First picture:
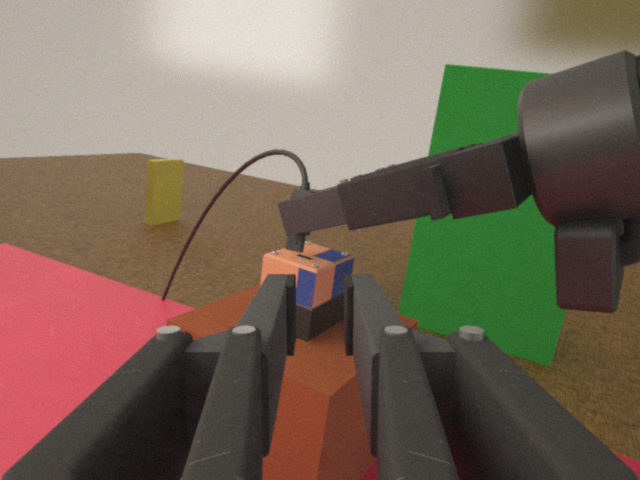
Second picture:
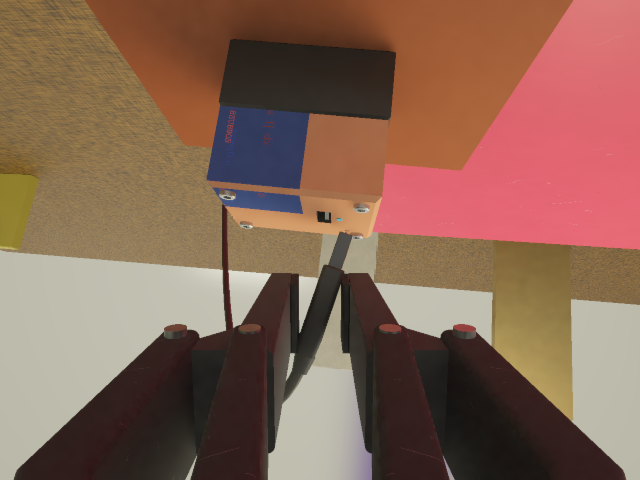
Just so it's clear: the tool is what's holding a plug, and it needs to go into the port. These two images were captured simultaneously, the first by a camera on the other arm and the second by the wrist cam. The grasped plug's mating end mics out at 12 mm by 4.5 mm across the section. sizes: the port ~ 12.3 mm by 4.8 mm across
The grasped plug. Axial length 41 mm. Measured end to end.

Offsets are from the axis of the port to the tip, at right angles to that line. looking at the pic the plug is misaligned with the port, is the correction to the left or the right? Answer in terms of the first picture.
to the right
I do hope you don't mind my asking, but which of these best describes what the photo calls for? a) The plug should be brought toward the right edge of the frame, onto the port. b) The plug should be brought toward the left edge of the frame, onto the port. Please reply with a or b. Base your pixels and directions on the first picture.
a
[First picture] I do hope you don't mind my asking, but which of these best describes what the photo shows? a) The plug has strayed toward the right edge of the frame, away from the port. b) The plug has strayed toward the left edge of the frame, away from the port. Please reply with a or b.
b
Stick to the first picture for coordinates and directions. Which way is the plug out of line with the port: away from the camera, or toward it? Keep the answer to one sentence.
It is out of line toward the camera.
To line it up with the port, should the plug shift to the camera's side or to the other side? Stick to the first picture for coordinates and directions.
the other side
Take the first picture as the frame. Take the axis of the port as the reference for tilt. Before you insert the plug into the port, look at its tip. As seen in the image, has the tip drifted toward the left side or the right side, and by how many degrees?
The left side, 2.6 degrees
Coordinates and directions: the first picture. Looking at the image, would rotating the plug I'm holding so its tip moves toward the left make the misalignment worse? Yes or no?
Yes
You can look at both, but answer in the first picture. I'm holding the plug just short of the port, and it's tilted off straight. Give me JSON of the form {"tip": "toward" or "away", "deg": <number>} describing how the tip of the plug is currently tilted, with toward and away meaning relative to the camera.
{"tip": "toward", "deg": 13.5}
